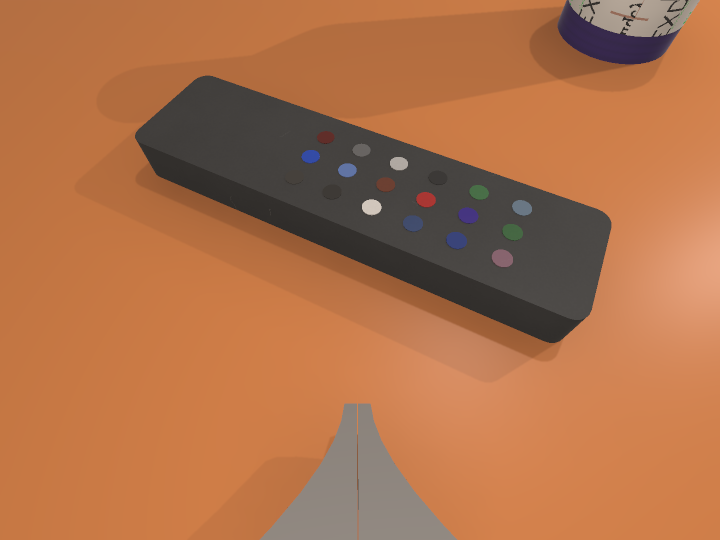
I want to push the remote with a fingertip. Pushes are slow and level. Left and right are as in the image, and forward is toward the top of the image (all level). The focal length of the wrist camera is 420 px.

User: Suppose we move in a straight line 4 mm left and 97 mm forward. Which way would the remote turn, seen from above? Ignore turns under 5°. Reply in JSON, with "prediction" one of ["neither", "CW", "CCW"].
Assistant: {"prediction": "neither"}
